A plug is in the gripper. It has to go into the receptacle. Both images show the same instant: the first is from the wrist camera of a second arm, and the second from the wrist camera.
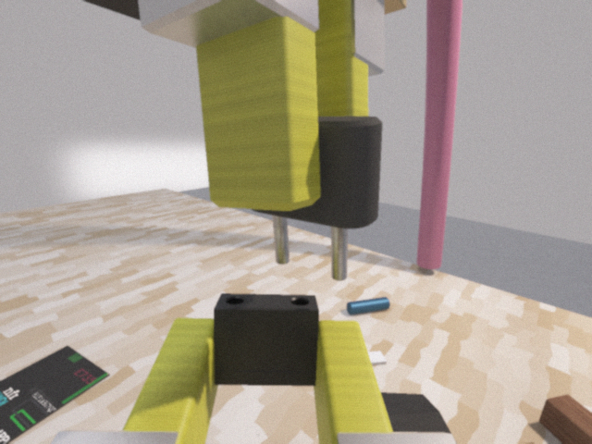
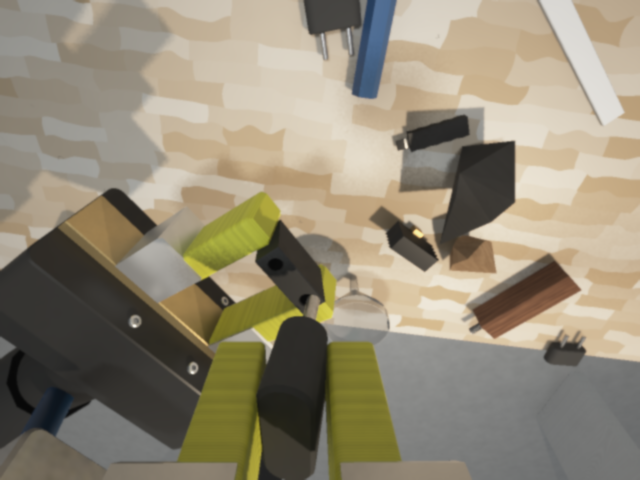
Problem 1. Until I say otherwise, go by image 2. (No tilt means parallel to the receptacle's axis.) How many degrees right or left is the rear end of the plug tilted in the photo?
12° left.

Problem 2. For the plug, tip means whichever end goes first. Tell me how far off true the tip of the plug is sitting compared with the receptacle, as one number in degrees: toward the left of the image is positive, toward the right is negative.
-12°

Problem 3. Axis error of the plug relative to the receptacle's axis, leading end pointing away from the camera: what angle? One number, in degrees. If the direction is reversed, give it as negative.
-2

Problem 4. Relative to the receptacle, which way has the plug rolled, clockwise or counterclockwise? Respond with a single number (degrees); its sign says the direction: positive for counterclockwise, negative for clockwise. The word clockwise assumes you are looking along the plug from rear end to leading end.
-35

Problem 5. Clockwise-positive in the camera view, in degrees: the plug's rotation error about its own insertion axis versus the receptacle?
35°

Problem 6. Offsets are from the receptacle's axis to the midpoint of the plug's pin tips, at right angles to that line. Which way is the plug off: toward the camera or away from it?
Away from the camera, 10 mm.

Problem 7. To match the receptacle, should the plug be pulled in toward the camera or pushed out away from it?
Pulled in

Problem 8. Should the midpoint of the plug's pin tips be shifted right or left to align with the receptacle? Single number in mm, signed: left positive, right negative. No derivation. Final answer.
+7

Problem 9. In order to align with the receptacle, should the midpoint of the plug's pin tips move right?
no

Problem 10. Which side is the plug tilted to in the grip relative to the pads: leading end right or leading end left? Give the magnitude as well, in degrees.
right, 10°
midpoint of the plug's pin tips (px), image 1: [309, 269]
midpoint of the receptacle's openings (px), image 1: [267, 300]
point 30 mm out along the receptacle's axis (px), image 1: [269, 199]
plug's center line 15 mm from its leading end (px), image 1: [307, 222]
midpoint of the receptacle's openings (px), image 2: [291, 283]
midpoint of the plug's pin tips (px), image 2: [313, 320]
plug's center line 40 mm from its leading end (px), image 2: [288, 431]
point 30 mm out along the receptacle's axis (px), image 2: [291, 343]
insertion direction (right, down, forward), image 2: [-0.06, -0.44, 0.90]
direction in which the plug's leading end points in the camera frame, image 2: [0.16, -0.47, 0.87]
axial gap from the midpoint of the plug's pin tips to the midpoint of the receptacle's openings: 10 mm
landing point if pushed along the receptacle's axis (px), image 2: [312, 303]
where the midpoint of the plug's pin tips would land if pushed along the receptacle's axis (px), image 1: [308, 300]

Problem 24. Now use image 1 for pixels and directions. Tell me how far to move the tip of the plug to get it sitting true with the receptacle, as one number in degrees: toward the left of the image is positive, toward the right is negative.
5°

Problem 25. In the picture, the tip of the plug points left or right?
right
